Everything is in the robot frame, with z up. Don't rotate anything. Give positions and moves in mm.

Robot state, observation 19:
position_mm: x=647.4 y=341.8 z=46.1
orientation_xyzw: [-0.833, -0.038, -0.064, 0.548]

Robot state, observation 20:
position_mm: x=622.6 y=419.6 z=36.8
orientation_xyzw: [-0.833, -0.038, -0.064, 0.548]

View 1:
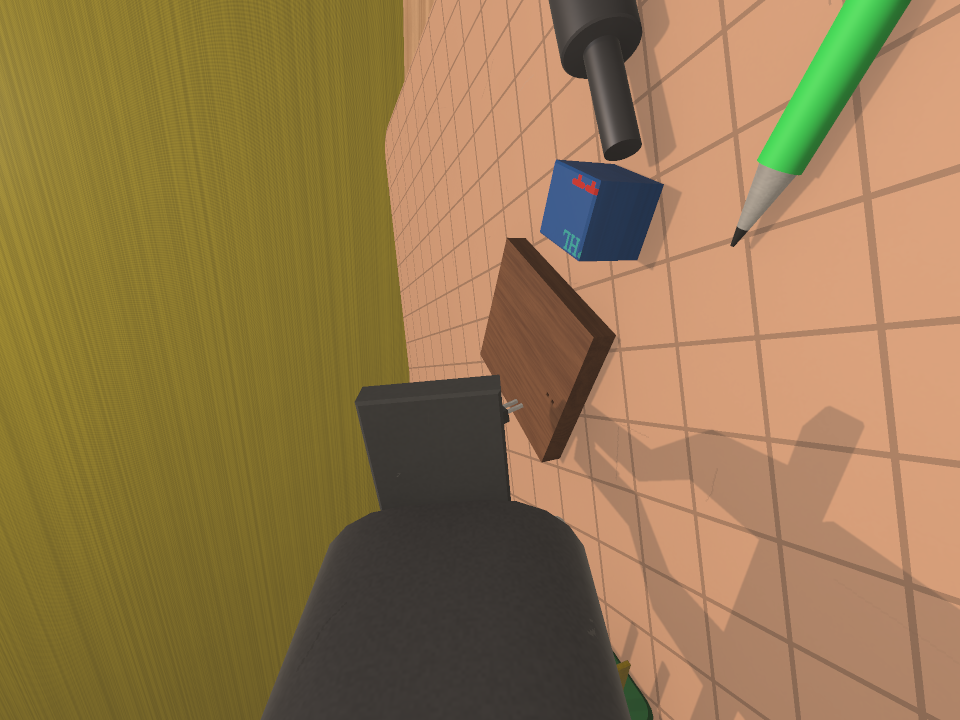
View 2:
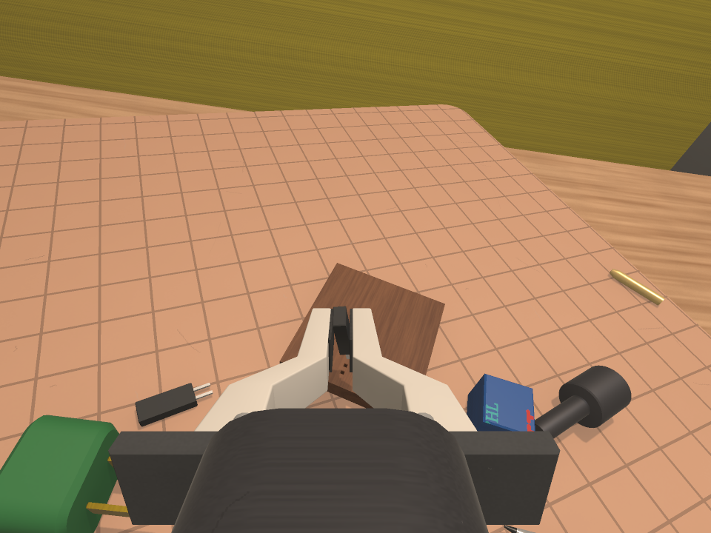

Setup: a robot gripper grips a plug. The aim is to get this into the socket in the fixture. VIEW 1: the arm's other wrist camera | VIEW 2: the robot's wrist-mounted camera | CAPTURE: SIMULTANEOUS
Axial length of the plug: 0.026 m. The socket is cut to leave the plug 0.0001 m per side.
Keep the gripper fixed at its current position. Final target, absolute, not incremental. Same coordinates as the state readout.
x=622.6 y=419.6 z=36.8
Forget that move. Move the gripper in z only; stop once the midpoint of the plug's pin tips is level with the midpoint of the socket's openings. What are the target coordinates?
x=622.6 y=419.6 z=25.3
